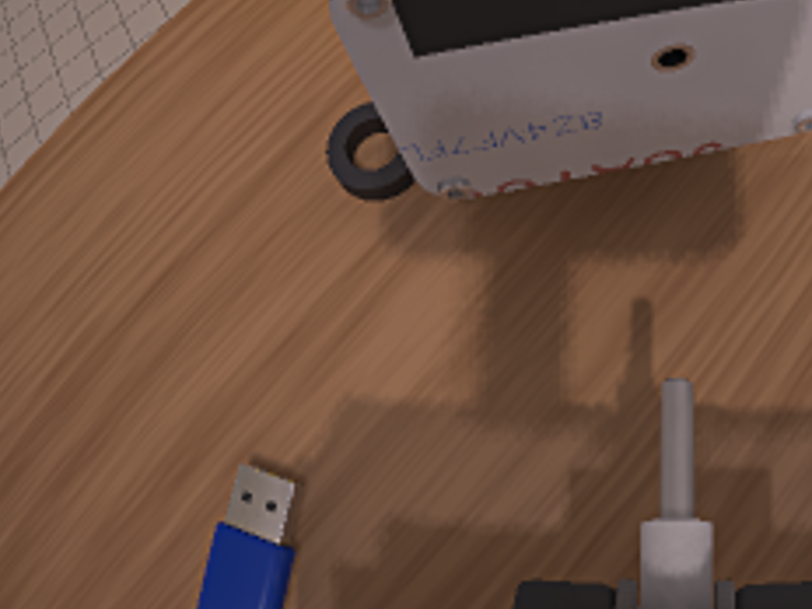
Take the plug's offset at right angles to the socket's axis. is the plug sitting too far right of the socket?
no
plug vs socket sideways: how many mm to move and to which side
10 mm, right
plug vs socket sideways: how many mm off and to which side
10 mm, left
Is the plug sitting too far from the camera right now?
Yes
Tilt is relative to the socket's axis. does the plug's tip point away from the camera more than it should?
yes
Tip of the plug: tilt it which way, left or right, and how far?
13° to the left
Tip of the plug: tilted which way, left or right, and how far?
13° to the right
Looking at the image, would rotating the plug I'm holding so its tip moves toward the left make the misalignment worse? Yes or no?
No
